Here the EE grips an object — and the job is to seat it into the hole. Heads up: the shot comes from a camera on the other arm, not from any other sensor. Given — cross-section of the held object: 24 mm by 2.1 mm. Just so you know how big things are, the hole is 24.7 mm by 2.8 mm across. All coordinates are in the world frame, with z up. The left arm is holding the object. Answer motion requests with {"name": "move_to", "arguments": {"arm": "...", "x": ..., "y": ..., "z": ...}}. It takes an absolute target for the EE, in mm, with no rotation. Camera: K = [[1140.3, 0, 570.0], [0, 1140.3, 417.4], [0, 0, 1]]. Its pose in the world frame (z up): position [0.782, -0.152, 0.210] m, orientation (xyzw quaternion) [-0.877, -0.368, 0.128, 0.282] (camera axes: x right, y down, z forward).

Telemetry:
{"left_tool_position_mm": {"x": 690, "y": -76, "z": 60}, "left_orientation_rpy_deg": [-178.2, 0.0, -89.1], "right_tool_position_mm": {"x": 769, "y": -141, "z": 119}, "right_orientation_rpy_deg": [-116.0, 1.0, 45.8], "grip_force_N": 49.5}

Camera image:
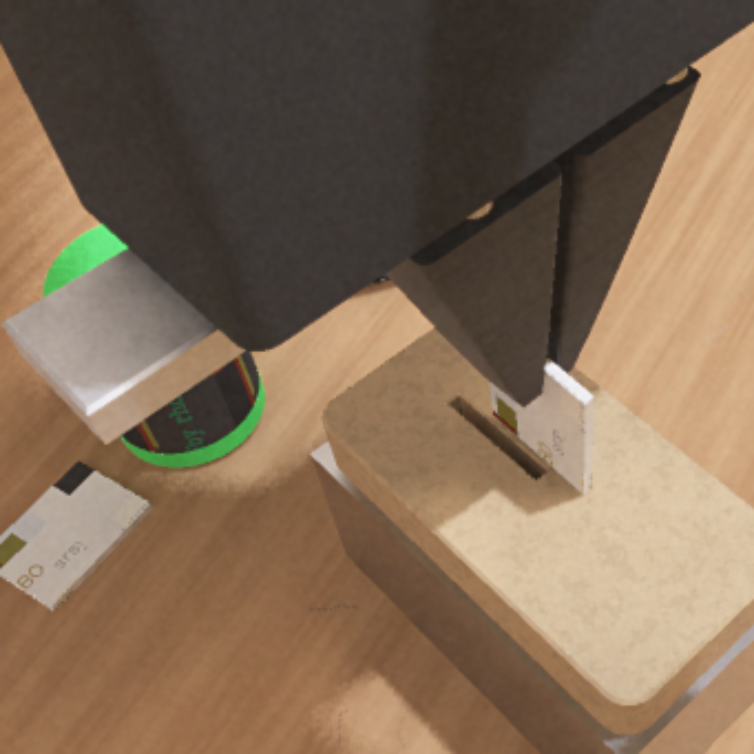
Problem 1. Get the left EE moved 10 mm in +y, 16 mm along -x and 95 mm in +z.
{"name": "move_to", "arguments": {"arm": "left", "x": 674, "y": -66, "z": 155}}
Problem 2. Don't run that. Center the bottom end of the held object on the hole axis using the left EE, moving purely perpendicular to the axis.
{"name": "move_to", "arguments": {"arm": "left", "x": 681, "y": -79, "z": 60}}
